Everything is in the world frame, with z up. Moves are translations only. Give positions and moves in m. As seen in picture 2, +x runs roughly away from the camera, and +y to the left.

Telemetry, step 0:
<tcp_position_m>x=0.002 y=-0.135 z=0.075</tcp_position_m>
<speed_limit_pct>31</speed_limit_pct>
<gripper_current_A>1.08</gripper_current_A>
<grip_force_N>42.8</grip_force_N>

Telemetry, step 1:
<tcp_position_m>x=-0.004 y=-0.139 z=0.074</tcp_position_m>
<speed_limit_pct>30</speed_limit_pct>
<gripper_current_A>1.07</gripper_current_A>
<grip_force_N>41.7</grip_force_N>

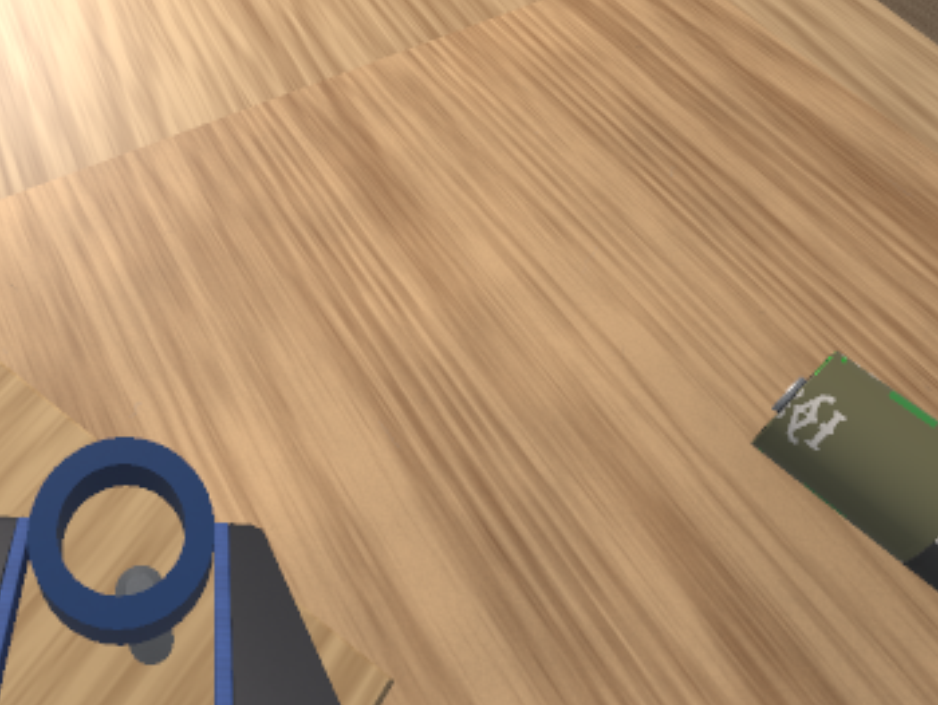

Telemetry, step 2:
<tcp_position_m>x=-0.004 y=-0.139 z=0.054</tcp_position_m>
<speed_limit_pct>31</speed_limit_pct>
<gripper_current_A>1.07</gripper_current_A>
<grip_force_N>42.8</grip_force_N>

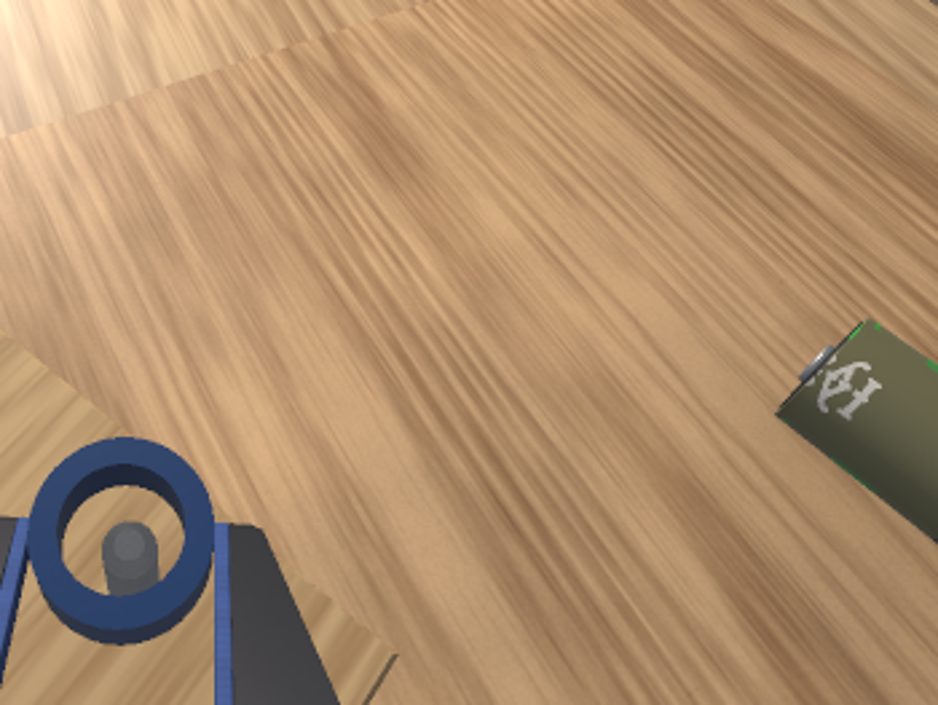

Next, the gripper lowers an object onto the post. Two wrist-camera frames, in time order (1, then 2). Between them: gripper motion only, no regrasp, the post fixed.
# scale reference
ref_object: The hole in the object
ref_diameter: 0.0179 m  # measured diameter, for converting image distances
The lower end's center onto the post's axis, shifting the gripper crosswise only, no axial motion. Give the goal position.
x=-0.003 y=-0.140 z=0.054
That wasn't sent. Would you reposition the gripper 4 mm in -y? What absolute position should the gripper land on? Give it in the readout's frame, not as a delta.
x=-0.004 y=-0.143 z=0.054
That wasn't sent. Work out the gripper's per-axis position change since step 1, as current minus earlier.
x=0.000 y=0.000 z=-0.020
